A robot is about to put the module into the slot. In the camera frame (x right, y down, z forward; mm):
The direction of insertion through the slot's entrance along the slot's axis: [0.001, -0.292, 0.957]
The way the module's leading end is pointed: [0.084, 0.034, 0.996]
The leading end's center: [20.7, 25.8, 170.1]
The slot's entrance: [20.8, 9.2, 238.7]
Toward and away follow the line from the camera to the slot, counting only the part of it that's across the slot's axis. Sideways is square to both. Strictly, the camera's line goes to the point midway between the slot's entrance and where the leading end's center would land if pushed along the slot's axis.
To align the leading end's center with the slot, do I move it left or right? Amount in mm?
Left, 1.0 mm
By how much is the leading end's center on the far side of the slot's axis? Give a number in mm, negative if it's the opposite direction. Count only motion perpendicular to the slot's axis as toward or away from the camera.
-4.0
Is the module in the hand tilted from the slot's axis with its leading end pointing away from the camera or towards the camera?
Away
